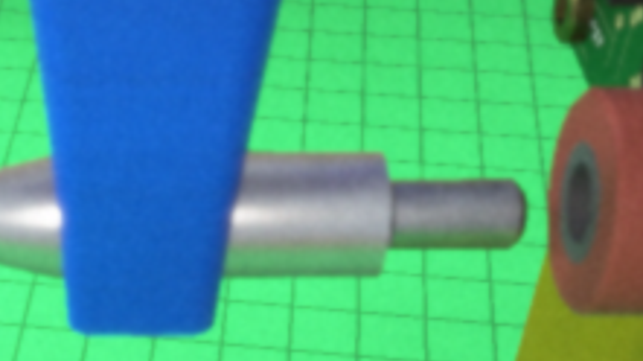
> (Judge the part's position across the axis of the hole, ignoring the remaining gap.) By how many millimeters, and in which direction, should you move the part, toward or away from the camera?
6 mm toward the camera
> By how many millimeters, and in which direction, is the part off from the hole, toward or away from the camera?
6 mm away from the camera
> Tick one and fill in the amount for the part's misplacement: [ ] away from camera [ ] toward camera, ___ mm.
Away from camera, 6 mm
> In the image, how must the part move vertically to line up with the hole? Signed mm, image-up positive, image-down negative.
+1 mm
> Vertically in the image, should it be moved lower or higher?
Higher
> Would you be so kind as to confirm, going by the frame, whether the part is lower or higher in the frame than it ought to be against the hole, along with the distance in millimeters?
Lower, 1 mm
